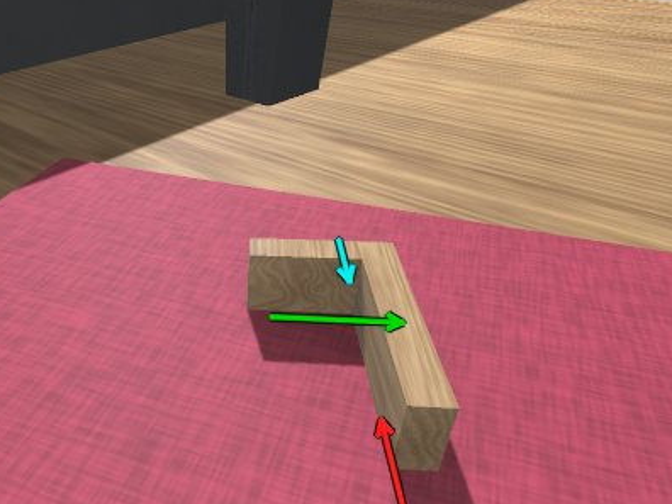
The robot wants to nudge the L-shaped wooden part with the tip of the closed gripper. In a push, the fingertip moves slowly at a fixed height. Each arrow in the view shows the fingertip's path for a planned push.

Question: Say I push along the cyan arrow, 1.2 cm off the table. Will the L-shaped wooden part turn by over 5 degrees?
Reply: No.
